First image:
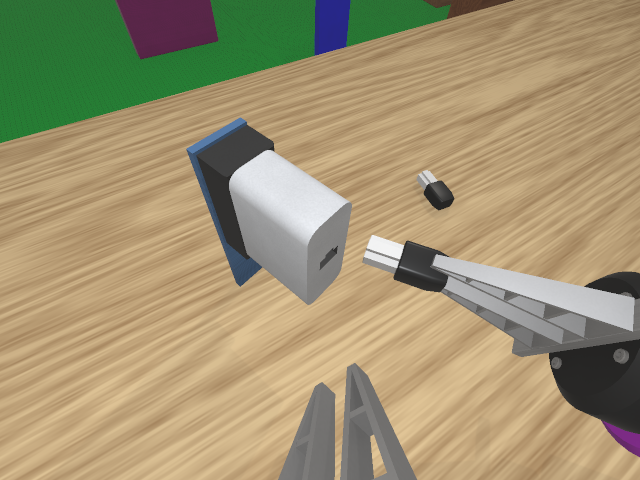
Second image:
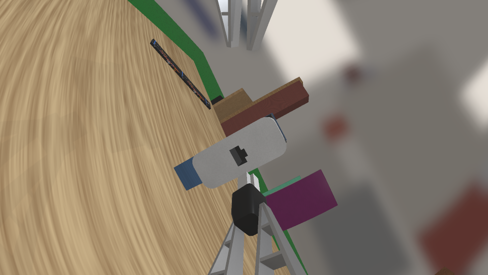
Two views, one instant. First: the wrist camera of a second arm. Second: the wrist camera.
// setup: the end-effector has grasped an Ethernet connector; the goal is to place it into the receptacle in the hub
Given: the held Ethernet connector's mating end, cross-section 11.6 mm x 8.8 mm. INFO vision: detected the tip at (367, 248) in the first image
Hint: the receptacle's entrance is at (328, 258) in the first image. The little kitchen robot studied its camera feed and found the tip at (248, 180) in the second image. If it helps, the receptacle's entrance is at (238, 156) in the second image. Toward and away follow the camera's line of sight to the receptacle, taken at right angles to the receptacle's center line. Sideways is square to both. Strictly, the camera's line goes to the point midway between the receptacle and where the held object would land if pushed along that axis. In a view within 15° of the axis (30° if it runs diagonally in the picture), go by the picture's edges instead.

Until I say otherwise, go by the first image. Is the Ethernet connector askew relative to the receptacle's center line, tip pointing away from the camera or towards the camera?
Towards

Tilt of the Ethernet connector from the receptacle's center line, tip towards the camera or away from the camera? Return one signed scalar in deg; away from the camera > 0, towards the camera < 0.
-8.8

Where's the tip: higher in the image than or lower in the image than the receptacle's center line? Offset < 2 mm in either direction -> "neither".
Higher

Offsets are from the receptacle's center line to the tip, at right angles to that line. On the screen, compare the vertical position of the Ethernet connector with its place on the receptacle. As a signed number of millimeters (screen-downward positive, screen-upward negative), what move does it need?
+13.3 mm

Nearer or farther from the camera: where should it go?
nearer

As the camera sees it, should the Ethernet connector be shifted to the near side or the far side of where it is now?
the near side

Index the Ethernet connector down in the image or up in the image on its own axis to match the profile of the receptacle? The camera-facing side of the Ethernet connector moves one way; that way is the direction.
Up
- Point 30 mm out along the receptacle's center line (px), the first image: (384, 300)
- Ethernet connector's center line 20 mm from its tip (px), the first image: (410, 263)
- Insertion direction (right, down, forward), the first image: [-0.76, -0.56, 0.34]
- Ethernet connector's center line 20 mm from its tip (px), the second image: (249, 202)
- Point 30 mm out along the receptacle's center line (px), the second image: (226, 168)
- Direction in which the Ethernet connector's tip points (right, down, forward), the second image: [-0.02, -0.38, 0.93]
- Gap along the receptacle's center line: 9.8 mm
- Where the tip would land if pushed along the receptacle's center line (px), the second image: (250, 175)
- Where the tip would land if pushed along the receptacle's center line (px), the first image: (349, 236)
